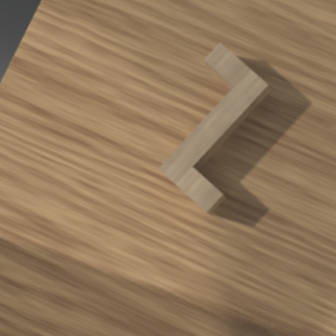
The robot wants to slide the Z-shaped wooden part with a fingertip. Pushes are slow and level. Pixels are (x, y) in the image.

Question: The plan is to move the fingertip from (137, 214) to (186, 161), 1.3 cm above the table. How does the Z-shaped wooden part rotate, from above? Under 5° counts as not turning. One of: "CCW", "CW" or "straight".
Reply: straight
